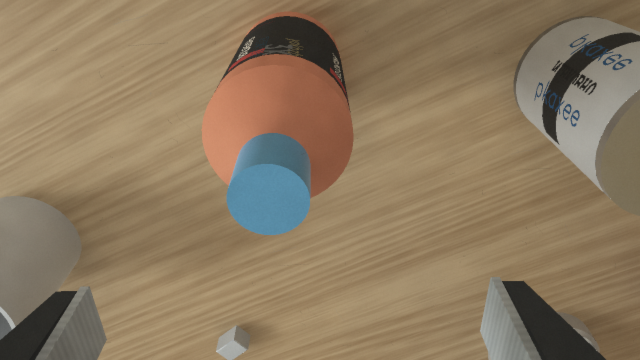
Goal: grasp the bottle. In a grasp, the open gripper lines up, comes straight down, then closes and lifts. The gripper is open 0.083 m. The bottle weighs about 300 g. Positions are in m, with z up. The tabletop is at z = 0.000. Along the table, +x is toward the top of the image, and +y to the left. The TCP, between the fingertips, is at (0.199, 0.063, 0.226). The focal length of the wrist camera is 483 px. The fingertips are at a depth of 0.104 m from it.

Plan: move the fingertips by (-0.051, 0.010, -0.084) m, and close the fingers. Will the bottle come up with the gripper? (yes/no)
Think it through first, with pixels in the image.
Open fingertips: (180, 257) and (378, 253)
Their height above the table: 0.141 m
Way in: clear.
Between the pads: nothing. They close 0.020 m to the side of it.
Answer: no

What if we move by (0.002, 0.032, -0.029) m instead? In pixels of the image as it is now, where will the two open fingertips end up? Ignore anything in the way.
(19, 228) and (331, 221)

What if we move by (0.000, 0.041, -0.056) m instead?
(37, 185) and (301, 179)
